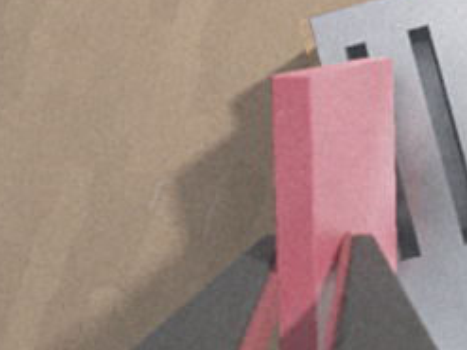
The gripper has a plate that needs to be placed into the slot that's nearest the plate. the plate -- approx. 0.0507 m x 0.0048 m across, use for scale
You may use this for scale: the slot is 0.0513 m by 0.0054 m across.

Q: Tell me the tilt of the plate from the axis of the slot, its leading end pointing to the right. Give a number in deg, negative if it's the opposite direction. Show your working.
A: Leading end at (383, 175)
50 mm back along its center line: (326, 248)
If it were straight, that would be at (360, 196)
The difference has a component of 35.0 px to the left
At about 7.04 px/mm, that's 35.0 / 7.04 = 5.0 mm
Its tail end leans asin(5.0 / 50) = 6° that way, so its leading end points to the right
=> 6
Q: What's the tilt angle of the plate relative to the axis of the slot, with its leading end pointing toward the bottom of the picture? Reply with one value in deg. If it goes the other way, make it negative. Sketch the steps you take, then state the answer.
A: Leading end at (383, 175)
50 mm back along its center line: (326, 248)
If it were straight, that would be at (360, 196)
The difference has a component of 53.1 px toward the bottom of the picture
At about 7.2 px/mm, that's 53.1 / 7.2 = 7.4 mm
Its tail end leans asin(7.4 / 50) = 9° that way, so its leading end points toward the top of the picture
=> -9
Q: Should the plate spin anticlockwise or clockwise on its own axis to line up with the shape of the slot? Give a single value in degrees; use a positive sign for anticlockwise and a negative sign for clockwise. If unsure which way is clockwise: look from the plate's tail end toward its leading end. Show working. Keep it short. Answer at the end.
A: Across its leading end, its midline runs from (372, 174) to (394, 175)
Matched to the slot, that would run from (373, 177) to (394, 172)
So it's rolled about 15° clockwise
=> 15
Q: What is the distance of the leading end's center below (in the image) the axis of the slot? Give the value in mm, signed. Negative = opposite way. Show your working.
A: Leading end at (383, 175), slot at (381, 149)
Gap along the axis ≈ 10.6 mm
Pushed straight in, it lands at (386, 172)
Its miss has a component of 22.5 px toward the bottom of the picture
Scale that way ≈ 4.34 px/mm
Offset = 22.5 / 4.34 = 5.2 mm
=> 5.2
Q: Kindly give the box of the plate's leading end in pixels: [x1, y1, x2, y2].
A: [370, 57, 396, 290]
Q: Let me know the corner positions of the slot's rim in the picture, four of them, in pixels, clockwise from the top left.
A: (343, 47), (365, 41), (421, 256), (398, 261)
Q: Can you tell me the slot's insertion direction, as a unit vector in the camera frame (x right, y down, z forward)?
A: [0.09, 0.08, 0.99]
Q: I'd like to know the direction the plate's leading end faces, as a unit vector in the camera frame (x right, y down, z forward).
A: [0.19, -0.07, 0.98]
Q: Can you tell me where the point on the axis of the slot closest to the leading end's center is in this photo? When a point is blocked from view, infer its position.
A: (378, 150)
